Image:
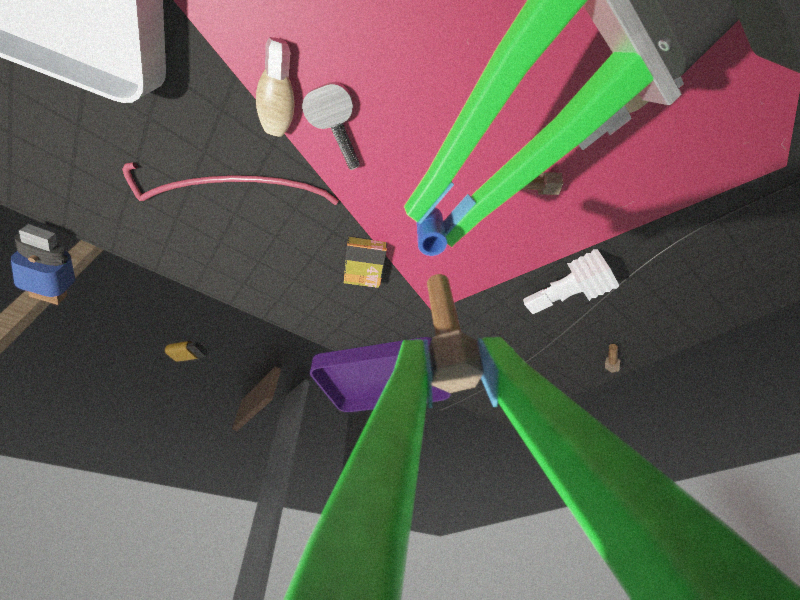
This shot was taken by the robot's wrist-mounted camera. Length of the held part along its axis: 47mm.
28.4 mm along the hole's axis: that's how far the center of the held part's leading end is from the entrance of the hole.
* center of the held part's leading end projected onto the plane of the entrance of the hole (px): (433, 242)
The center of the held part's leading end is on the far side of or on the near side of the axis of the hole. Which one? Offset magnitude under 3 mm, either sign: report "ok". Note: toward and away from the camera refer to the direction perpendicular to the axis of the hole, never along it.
ok
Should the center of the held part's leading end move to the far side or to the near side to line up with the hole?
far side
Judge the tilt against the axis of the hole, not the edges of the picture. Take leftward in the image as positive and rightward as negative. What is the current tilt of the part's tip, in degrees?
3°
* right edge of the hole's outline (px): (442, 243)
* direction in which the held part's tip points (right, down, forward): [-0.05, -0.70, 0.72]
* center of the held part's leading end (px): (438, 282)
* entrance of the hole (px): (432, 244)
